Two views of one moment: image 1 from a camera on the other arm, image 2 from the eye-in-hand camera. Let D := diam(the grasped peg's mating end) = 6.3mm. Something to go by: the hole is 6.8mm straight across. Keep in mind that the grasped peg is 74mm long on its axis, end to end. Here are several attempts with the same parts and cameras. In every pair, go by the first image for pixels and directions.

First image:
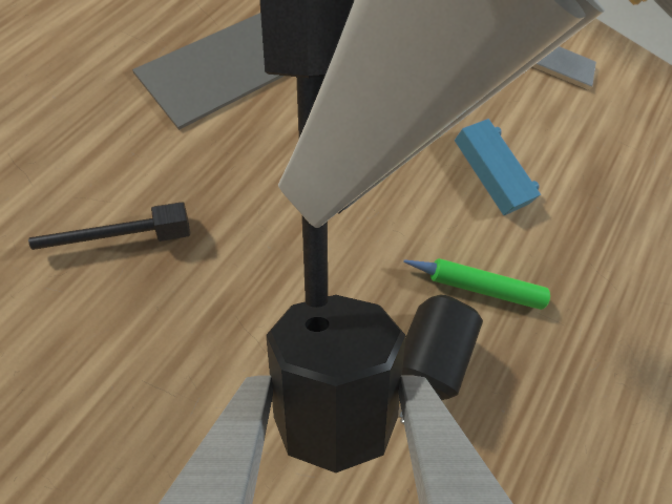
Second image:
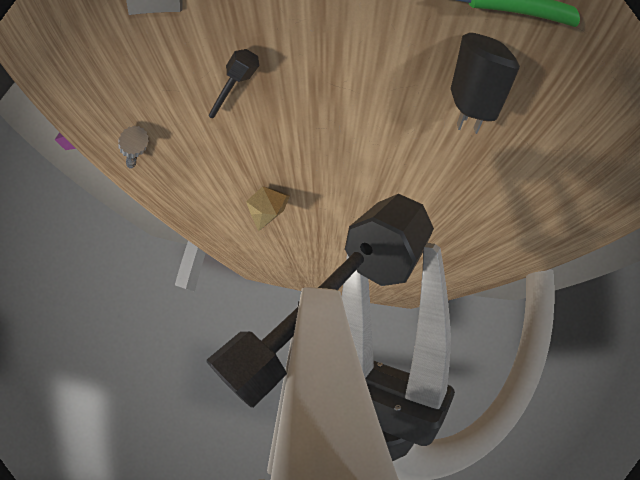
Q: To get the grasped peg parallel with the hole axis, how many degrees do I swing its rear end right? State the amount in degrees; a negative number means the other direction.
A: 0
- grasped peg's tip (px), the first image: (316,300)
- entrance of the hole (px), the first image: (317,324)

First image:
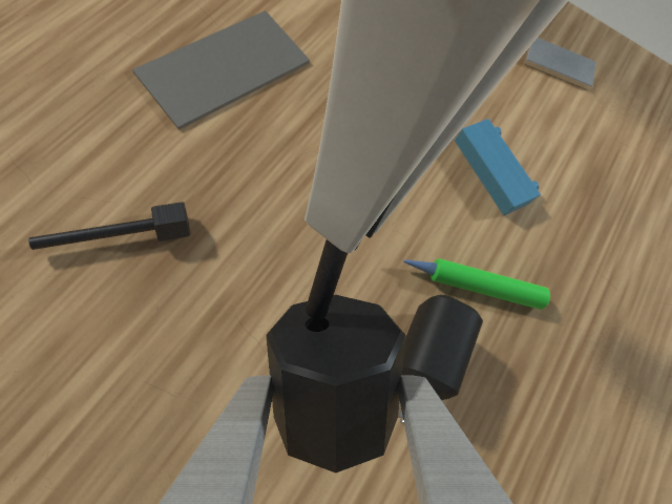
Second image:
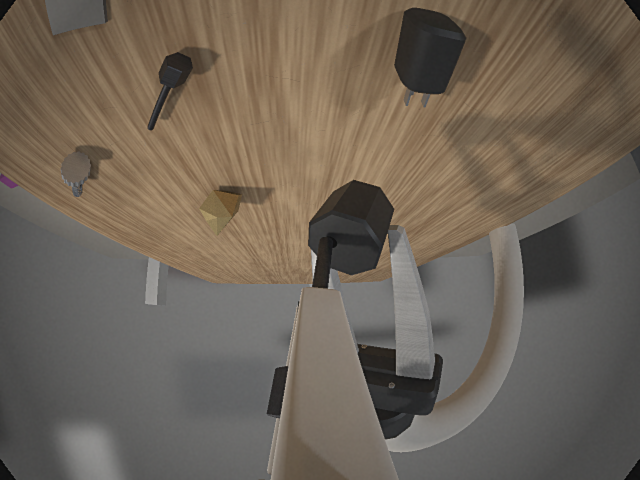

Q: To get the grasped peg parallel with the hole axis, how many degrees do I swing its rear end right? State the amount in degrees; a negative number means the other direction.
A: -14
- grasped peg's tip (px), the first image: (316,311)
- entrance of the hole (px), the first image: (317,324)

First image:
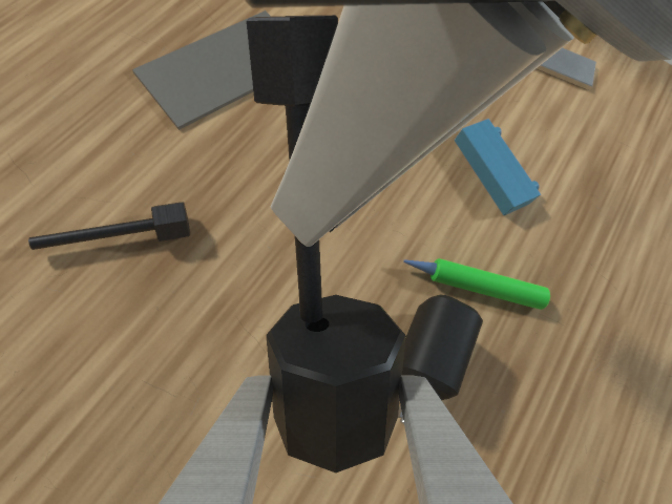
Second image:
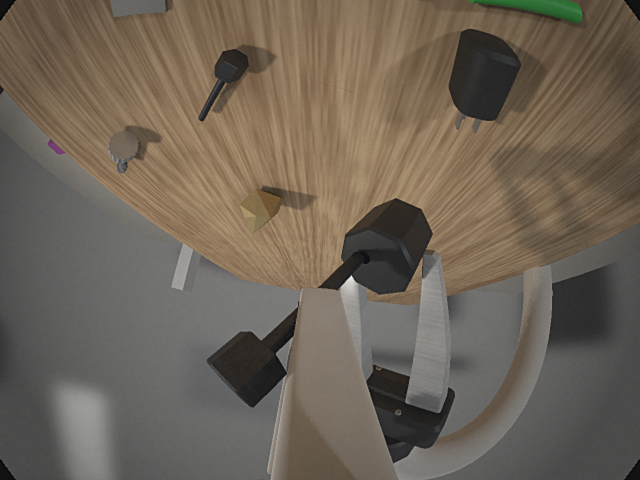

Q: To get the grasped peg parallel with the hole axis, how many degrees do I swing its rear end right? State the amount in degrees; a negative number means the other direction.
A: +1
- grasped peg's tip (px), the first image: (311,315)
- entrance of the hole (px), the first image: (317,324)

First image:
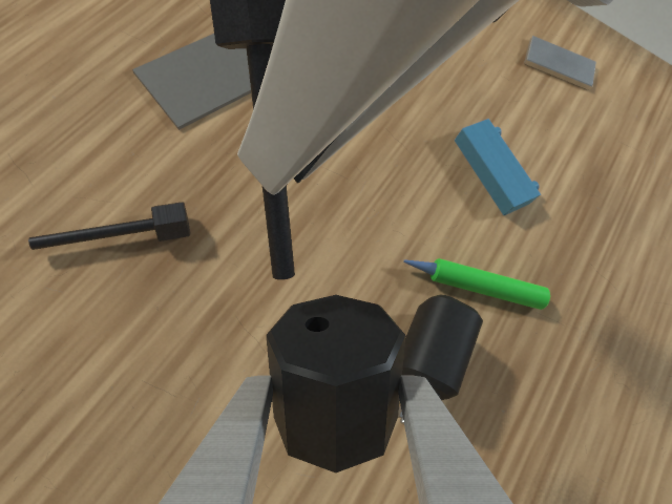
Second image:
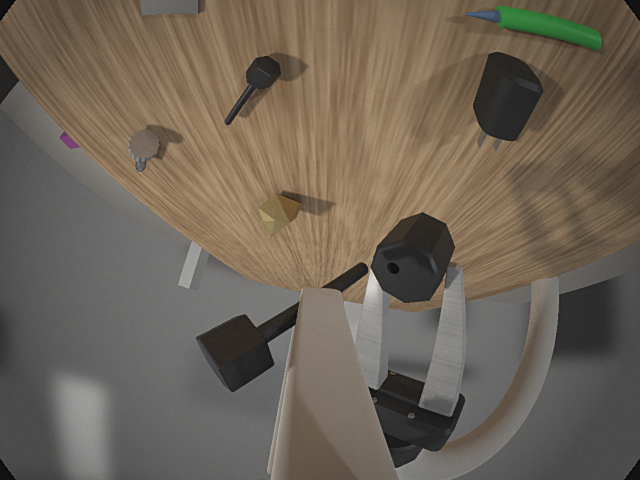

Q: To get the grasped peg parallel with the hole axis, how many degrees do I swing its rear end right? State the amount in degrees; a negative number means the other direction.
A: +2
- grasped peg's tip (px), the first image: (283,275)
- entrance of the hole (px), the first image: (317,324)
